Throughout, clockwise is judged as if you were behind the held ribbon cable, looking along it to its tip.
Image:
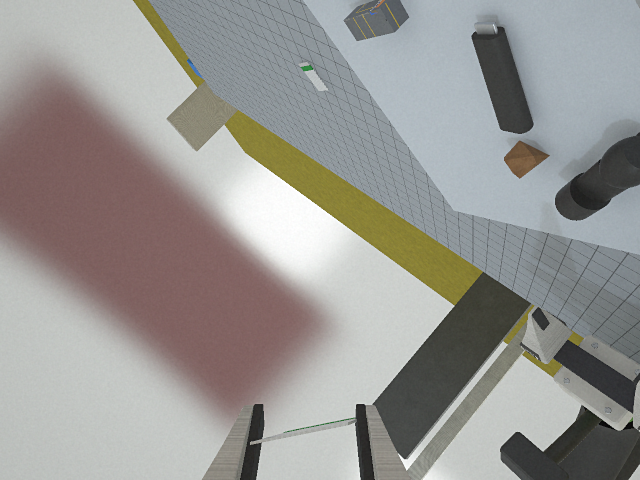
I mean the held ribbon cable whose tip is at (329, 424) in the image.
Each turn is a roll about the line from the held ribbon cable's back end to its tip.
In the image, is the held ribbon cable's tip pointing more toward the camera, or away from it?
away
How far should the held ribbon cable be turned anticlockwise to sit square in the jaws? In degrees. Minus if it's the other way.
-11
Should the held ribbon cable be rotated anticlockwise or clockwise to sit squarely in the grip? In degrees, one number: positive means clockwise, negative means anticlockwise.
11
